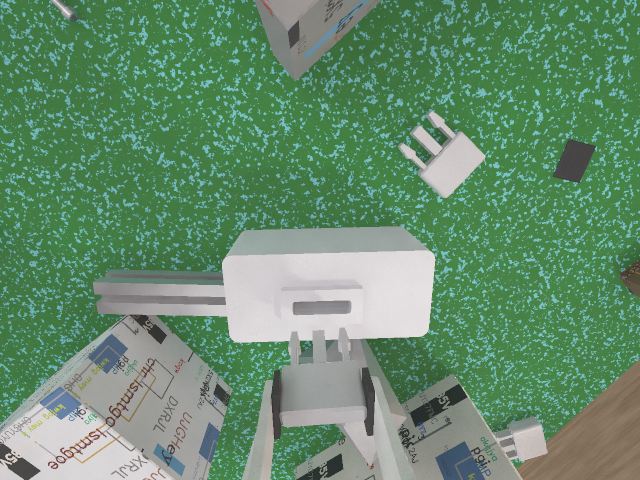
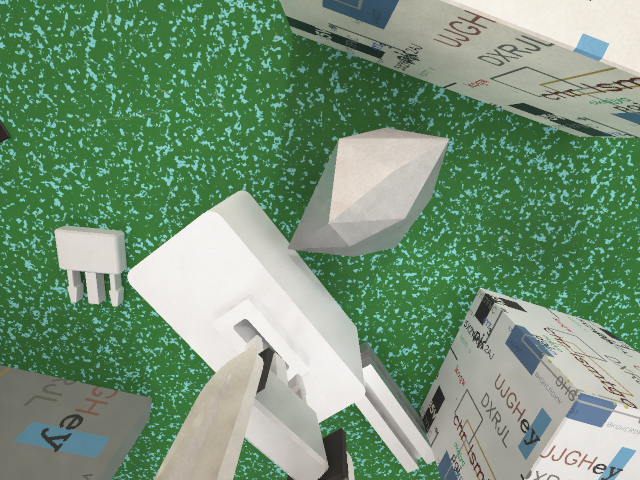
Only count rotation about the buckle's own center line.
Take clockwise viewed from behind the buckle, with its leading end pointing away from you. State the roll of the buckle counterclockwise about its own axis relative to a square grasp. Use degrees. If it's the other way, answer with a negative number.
4.1
